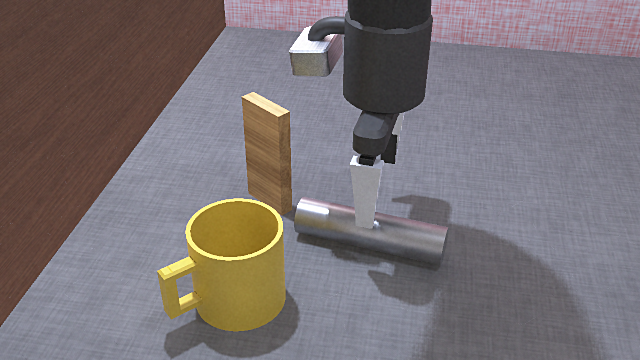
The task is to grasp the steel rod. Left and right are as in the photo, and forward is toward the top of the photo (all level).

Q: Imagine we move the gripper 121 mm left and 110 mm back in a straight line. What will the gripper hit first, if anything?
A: The mug
